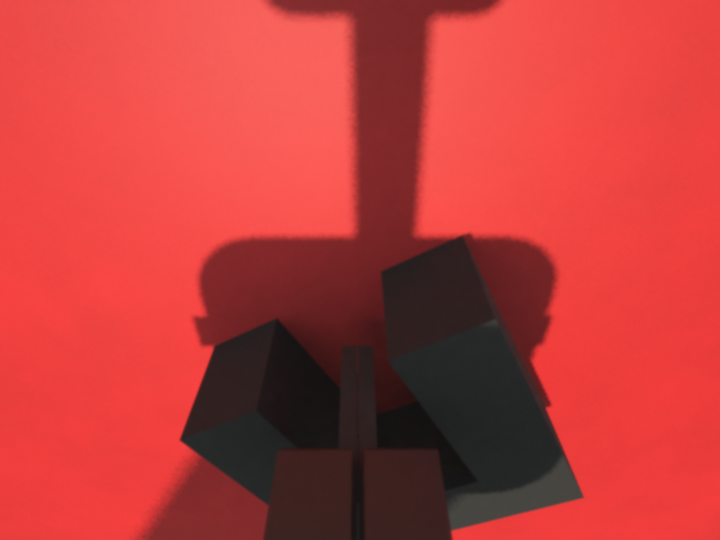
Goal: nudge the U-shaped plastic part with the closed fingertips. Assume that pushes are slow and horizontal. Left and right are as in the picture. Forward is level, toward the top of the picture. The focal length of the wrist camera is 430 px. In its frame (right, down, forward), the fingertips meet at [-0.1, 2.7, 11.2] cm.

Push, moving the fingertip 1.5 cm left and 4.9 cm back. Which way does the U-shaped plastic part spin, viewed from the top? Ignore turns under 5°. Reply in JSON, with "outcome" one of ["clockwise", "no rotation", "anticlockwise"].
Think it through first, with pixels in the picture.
The push goes from [357, 372] to [311, 475].
In the picture, it goes mostly down.
The center of mass is at [400, 427].
The push's line passes left of the center of mass.
Pushing down, left of the center of mass, turns it counterclockwise.
Answer: {"outcome": "anticlockwise"}
